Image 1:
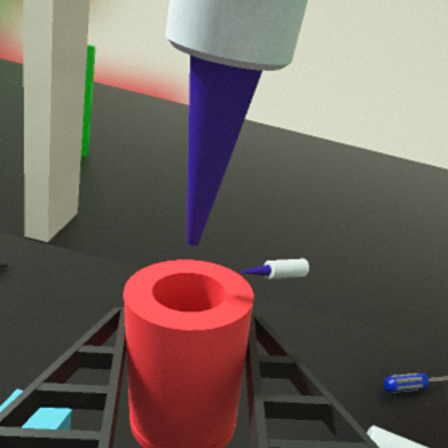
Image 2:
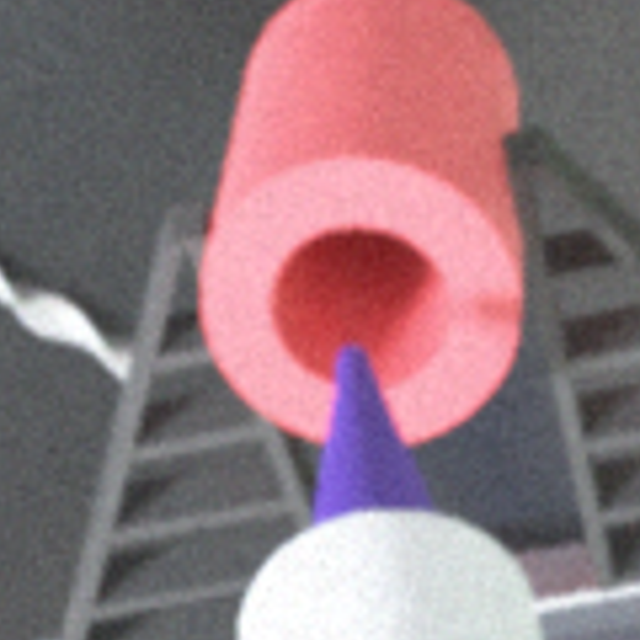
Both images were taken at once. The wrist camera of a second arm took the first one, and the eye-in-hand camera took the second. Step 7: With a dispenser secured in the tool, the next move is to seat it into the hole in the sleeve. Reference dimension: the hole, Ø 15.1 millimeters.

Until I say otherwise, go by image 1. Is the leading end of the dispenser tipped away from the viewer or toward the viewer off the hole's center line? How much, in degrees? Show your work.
If it were straight, the dispenser would be seen about 63° from end-on
It's seen about 61° from end-on
Its tail end leans 63 - 61 = 2° toward the viewer, so its leading end points away from the viewer
Answer: 2° away
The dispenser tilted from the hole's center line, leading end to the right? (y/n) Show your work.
Leading end at (192, 242)
30 mm back along its center line: (224, 75)
If it were straight, that would be at (200, 71)
The difference has a component of 23.4 px to the right
At about 6.35 px/mm, that's 23.4 / 6.35 = 3.7 mm
Its tail end leans asin(3.7 / 30) = 7° that way, so its leading end points to the left
Answer: No
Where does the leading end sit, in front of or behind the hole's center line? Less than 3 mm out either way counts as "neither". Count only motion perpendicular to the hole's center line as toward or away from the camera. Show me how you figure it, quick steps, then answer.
Image 1: leading end at (192, 242), hole at (189, 291)
Image 2: leading end at (353, 357), hole at (360, 310)
Let g be the gap along the axis, d the offset away from image 1's camera, and s the offset to the right in image 1
s ≈ 0.3 mm
In image 1 it looks 9.5 mm out along the axis: 0.85 g + 0.53 d = 9.5
In image 2 it looks 3.6 mm out along the axis: 0.49 g - 0.82 d - 0.28 s = 3.6
Solving: g = 10.2 mm, d = 1.6 mm
Answer: neither
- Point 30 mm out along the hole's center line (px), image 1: (195, 140)
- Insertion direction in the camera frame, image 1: [-0.05, 0.81, 0.58]
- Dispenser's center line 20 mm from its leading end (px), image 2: (373, 507)
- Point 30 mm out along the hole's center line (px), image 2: (338, 522)
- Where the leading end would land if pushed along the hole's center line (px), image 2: (360, 292)
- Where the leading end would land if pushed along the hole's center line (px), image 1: (190, 287)
